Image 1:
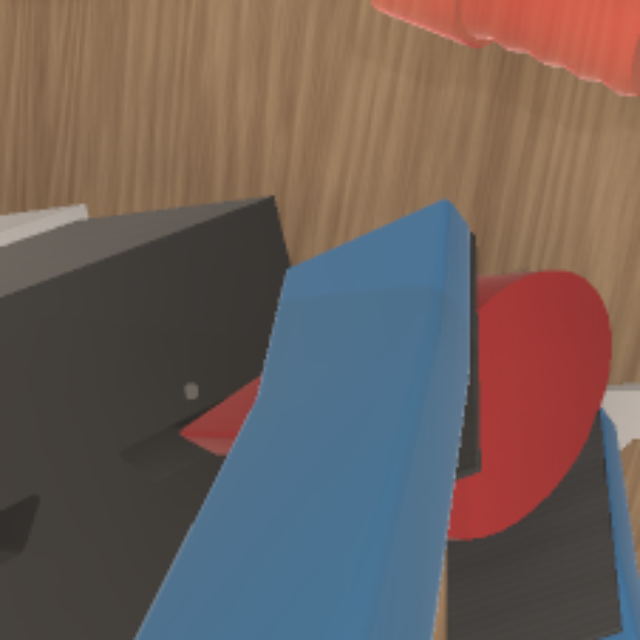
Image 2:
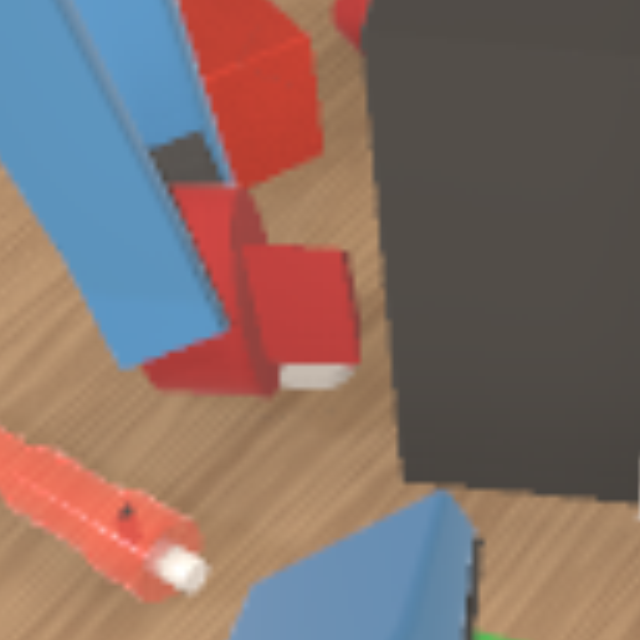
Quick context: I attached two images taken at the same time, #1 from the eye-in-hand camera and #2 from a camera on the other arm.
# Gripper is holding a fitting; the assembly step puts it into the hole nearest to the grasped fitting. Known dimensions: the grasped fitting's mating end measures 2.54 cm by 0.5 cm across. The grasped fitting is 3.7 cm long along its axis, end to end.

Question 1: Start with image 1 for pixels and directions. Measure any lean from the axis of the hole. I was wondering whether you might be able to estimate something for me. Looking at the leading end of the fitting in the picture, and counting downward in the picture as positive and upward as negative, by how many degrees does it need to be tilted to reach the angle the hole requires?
-2°
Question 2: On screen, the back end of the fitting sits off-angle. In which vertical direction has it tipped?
Up
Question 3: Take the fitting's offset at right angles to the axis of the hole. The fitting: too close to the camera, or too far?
Too close
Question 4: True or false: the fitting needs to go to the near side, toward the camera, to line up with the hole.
False
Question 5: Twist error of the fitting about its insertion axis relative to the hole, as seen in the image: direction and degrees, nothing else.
counterclockwise 5°
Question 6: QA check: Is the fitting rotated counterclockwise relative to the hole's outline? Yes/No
Yes
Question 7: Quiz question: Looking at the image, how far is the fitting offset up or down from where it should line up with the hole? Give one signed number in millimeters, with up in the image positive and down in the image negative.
+4 mm
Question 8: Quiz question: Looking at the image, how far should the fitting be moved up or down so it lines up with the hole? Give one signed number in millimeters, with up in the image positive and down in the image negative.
-4 mm
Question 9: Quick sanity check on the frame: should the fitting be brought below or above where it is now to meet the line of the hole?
Below
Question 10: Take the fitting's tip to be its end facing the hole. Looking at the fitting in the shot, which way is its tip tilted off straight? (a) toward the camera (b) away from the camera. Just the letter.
a
